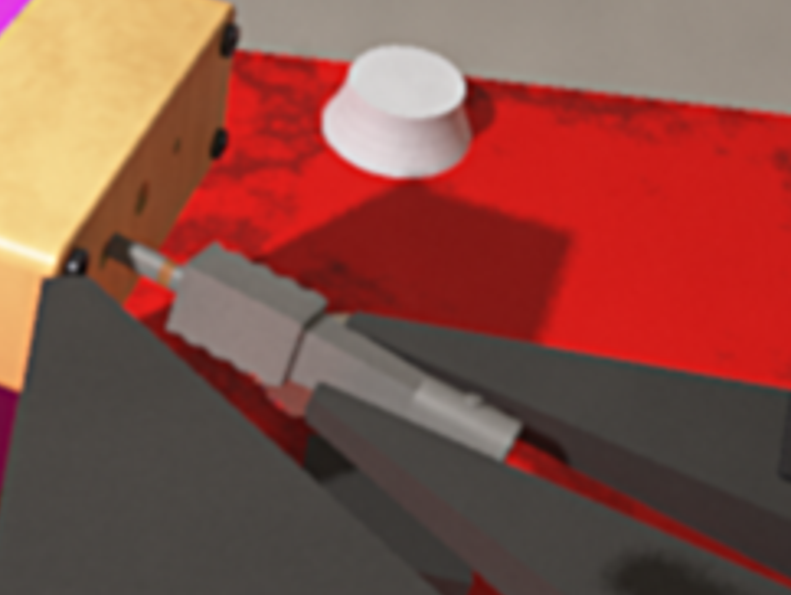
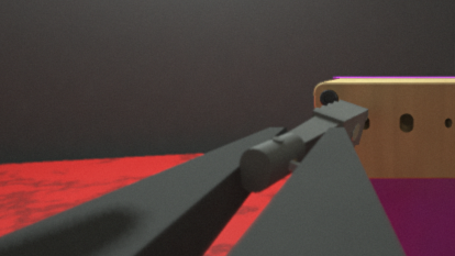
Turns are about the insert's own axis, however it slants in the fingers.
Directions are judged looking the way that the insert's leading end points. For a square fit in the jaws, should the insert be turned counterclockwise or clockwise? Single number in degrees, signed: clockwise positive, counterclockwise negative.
-17
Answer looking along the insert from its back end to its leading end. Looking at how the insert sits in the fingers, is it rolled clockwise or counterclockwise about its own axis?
clockwise
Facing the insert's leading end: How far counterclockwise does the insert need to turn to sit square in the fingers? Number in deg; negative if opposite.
-17
